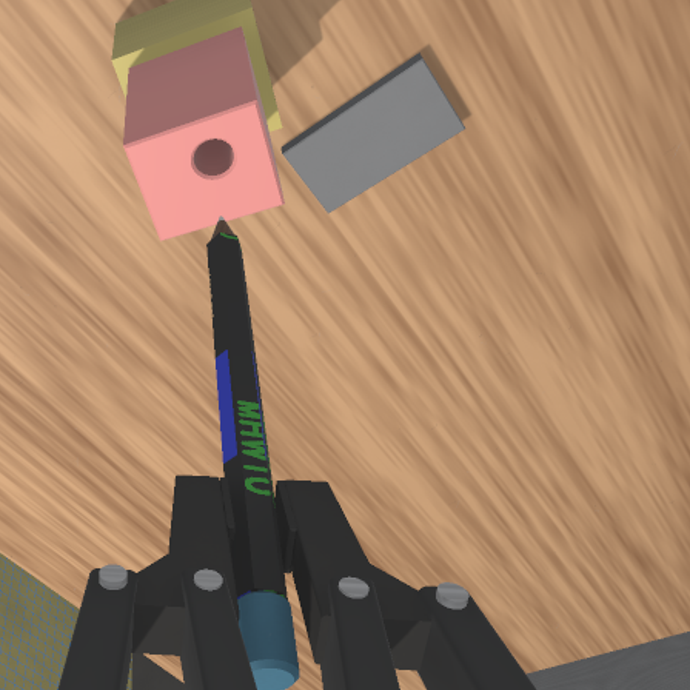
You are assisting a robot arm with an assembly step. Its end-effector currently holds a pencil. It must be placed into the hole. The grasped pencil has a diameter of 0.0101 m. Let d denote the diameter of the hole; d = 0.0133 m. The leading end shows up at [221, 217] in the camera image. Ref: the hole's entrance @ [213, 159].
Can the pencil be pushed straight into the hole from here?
Yes. It's lined up and straight, so slide it straight in.
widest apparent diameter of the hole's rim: 41 px
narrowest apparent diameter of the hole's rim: 36 px
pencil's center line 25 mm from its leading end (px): [226, 265]
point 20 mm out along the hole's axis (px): [217, 189]
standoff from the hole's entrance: 38 mm
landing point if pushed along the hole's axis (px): [214, 156]
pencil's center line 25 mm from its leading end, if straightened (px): [226, 265]
